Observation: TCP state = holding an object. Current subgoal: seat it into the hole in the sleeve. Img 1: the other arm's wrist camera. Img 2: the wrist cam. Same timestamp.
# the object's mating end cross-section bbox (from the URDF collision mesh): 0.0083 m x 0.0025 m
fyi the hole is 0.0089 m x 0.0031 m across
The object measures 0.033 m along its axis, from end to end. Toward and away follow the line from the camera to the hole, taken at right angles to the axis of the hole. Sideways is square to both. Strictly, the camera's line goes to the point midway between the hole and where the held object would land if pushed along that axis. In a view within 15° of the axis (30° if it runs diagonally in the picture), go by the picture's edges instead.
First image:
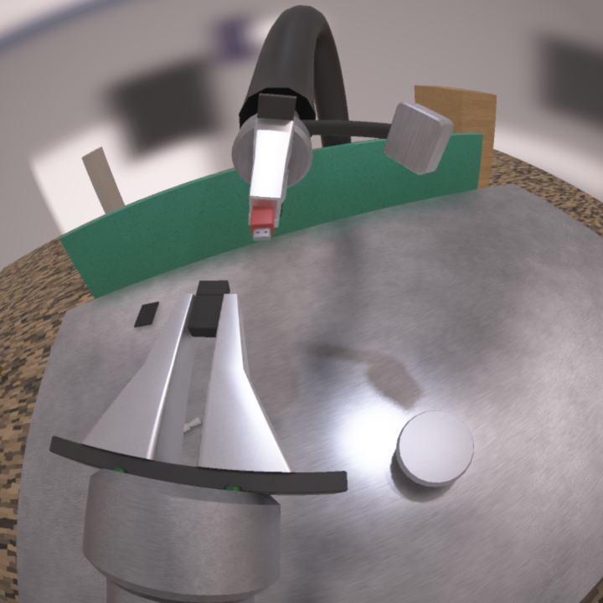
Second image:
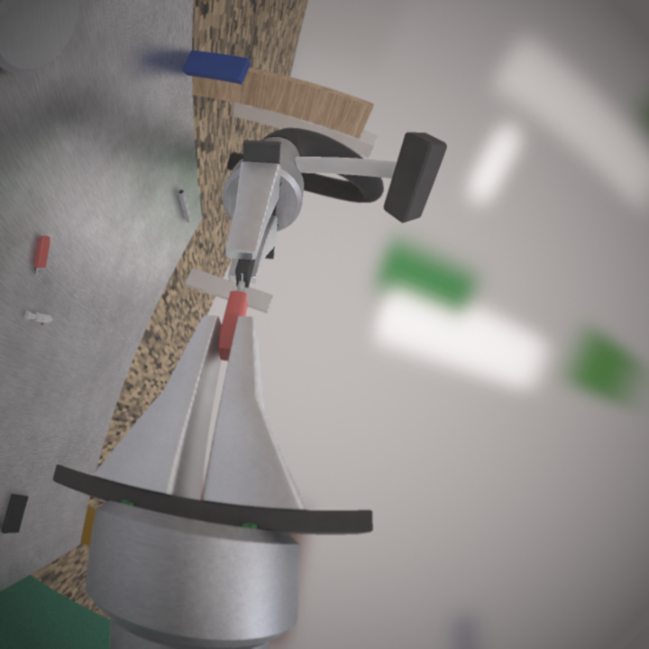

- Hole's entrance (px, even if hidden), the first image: [215, 285]
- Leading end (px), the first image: [261, 238]
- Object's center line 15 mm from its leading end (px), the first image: [262, 220]
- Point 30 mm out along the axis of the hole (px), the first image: [225, 239]
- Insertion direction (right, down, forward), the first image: [0.00, 0.78, -0.63]
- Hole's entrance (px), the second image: [242, 279]
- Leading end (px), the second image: [242, 287]
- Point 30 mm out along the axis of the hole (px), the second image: [230, 324]
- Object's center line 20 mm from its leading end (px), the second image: [233, 325]
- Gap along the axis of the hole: 2.39 cm
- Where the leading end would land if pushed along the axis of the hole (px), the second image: [251, 252]
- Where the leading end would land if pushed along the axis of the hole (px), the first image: [257, 276]

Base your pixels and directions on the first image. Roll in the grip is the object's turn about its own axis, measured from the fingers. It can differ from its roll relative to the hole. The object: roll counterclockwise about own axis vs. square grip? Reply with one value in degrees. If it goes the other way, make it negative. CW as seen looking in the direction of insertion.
-8

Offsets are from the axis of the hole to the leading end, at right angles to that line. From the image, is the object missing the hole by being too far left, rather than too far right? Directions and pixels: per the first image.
No

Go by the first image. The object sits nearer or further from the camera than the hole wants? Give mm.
Nearer, 9.6 mm.

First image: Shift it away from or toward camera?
Away

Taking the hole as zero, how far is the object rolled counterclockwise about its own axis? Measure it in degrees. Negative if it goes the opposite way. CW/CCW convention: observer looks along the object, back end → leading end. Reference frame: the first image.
-2

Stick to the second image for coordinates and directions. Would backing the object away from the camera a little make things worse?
No

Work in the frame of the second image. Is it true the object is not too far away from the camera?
Yes
